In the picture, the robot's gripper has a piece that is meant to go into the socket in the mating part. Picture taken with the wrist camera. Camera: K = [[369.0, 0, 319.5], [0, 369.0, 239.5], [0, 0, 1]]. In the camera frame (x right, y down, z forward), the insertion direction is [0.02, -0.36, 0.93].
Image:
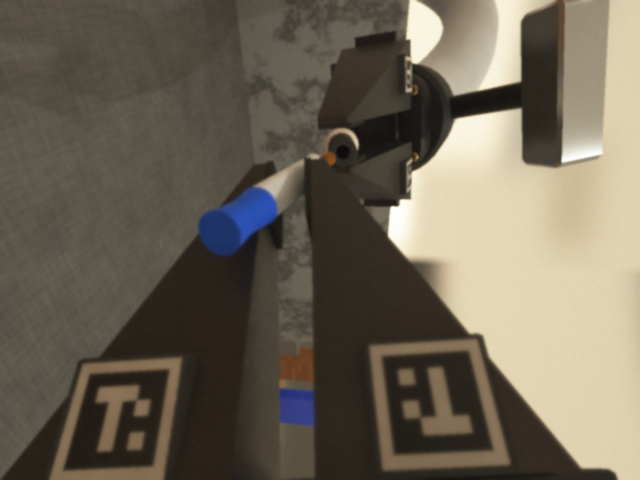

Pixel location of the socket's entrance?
(342,152)

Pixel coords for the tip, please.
(329,158)

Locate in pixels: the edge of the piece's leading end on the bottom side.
(329,165)

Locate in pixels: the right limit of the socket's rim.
(349,152)

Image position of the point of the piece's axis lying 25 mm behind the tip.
(302,176)

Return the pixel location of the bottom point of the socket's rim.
(342,159)

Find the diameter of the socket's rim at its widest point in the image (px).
15

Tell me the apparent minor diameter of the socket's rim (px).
14

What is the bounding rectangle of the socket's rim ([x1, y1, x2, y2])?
[335, 145, 349, 159]

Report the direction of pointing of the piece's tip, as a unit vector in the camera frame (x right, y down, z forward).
[0.30, -0.38, 0.87]

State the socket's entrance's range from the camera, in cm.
12.9 cm

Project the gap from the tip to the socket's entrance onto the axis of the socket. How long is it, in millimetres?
Can't tell exactly when looking along the axis: about 5 to 19 mm. A look from the side would settle it.

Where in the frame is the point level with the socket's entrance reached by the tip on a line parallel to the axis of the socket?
(329,154)

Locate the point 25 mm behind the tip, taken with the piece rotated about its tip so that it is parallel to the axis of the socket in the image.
(329,174)

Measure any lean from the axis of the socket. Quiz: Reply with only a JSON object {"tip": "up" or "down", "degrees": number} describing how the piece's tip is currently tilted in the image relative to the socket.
{"tip": "up", "degrees": 2}

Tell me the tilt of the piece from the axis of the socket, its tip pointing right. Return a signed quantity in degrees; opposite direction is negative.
16

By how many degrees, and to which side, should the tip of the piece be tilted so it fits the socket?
16° to the left
